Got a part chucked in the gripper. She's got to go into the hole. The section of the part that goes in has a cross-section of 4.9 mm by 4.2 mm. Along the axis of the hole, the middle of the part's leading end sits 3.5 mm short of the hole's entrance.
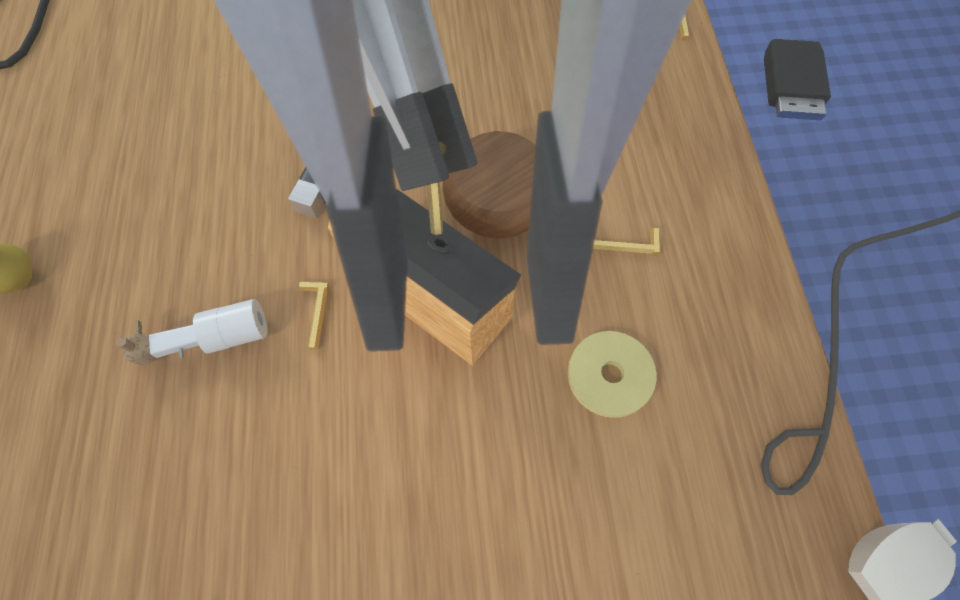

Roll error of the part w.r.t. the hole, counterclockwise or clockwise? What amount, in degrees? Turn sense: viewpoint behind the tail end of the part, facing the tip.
Unclear from this view: somewhere between 12.0 degrees counterclockwise and 44.0 degrees counterclockwise. I'd look again from closer, or from another side.

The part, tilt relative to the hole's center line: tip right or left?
Right

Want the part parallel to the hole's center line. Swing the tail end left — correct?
No

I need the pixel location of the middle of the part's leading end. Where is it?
[437, 232]

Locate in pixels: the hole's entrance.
[440, 242]

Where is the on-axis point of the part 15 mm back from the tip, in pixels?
[434, 197]

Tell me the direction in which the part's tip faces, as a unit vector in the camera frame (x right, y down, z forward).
[0.03, 0.81, 0.58]

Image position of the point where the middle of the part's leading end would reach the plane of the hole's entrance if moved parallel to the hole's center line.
[435, 239]
